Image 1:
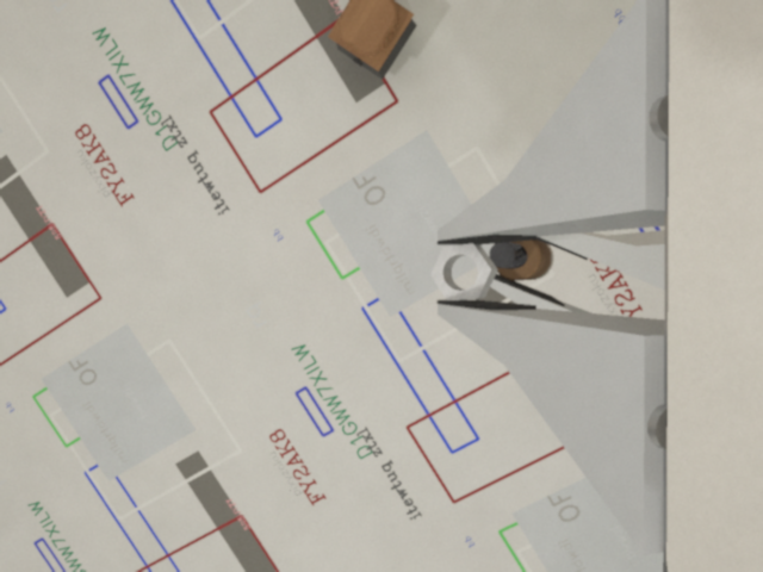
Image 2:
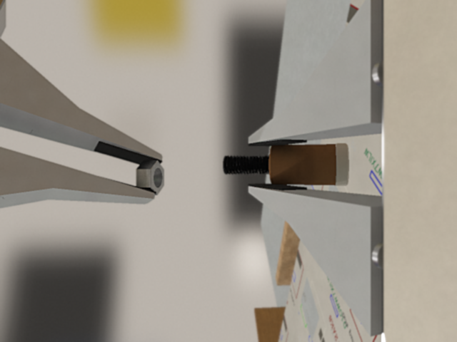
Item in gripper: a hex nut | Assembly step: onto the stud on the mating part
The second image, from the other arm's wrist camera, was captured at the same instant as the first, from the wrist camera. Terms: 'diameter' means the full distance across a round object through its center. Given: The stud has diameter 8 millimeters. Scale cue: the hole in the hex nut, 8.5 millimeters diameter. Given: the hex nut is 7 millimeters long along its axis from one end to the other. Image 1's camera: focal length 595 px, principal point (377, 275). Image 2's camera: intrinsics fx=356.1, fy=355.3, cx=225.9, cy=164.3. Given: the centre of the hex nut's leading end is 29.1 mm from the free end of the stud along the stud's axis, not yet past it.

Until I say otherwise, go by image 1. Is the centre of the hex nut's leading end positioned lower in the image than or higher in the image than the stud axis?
Lower
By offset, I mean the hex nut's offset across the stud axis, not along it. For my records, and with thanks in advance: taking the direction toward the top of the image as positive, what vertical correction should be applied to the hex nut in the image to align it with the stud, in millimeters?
+5.1 mm
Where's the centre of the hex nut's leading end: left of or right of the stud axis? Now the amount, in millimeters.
1.7 mm left
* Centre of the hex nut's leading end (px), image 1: (468, 272)
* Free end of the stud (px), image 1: (502, 254)
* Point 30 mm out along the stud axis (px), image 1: (474, 251)
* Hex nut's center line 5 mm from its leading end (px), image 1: (462, 272)
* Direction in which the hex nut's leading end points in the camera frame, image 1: [0.41, 0.00, 0.91]
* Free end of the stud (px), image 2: (225, 164)
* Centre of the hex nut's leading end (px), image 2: (158, 177)
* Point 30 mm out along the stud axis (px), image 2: (156, 165)
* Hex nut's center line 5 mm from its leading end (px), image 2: (147, 177)
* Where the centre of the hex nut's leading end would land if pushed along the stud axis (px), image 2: (224, 178)
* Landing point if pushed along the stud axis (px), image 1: (496, 272)
